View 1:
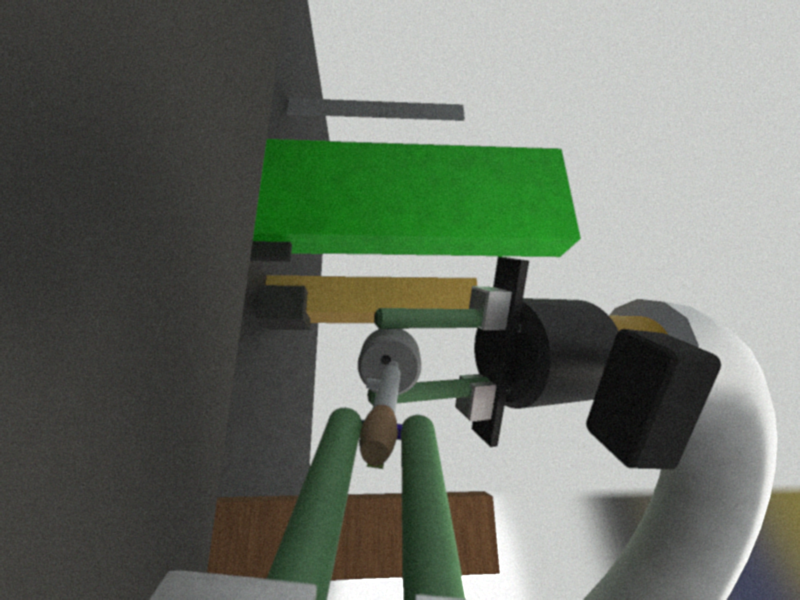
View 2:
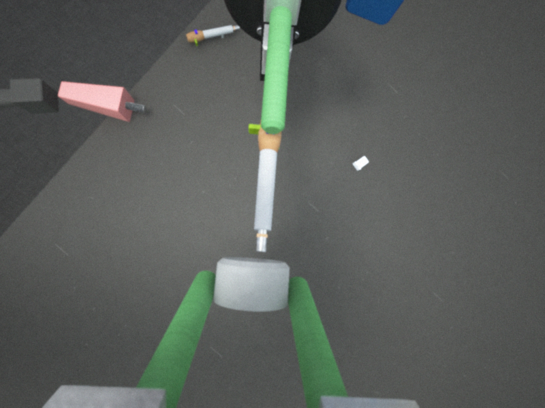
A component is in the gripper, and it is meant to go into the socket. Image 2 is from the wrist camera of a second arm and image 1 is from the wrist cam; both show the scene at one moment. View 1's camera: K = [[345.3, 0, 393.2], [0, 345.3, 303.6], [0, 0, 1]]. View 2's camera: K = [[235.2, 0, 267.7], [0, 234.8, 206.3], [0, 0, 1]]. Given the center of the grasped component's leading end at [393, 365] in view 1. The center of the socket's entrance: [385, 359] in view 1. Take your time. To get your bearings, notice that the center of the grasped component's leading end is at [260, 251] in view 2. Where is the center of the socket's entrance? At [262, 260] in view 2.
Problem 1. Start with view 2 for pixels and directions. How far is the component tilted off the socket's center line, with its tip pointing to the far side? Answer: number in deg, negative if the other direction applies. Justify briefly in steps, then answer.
If it were straight, the component would be seen about 89° from end-on
It's seen about 92° from end-on
Its rear end leans 92 - 89 = 3° to the far side, so its tip points to the near side
So: -3
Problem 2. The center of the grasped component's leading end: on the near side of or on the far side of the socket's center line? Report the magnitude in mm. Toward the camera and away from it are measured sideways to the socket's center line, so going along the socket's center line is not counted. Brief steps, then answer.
View 2: tip at [260, 251], socket at [262, 260]
View 1: tip at [393, 365], socket at [385, 359]
Let g be the gap along the axis, d the offset away from view 2's camera, and s the offset to the right in view 2
s ≈ -0.9 mm
In view 2 it looks 3.3 mm out along the axis: 1.0 g + 0.06 d = 3.3
In view 1 it looks 3.6 mm across the axis (right is positive): -1.0 d + 0.02 s = 3.6
Solving: g = 3.5 mm, d = -3.6 mm
So: near side, 3.6 mm
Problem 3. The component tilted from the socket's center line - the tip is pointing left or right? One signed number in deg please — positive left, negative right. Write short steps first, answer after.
Tip at [260, 251]
50 mm back along its center line: [269, 139]
If it were straight, that would be at [269, 136]
The difference has a component of 0.0 px right
At about 2.25 px/mm, that's 0.0 / 2.25 = 0.0 mm
Its rear end leans asin(0.0 / 50) = 0° that way
So: 0
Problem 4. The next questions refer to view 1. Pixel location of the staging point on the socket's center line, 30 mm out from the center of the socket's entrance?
[382, 389]
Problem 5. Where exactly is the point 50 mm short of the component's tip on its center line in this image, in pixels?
[380, 427]
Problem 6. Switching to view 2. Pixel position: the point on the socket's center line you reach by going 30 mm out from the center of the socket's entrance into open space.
[267, 190]
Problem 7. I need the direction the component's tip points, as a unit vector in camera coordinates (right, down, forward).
[-0.07, 0.97, -0.23]
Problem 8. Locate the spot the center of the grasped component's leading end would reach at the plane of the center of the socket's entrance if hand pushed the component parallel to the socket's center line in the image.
[260, 260]
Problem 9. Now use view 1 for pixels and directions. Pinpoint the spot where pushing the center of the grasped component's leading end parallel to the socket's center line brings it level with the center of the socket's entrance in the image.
[393, 362]
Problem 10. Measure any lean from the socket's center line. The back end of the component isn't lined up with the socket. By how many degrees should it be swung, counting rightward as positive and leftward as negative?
+4°
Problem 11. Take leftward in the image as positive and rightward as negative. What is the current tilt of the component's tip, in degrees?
-4°
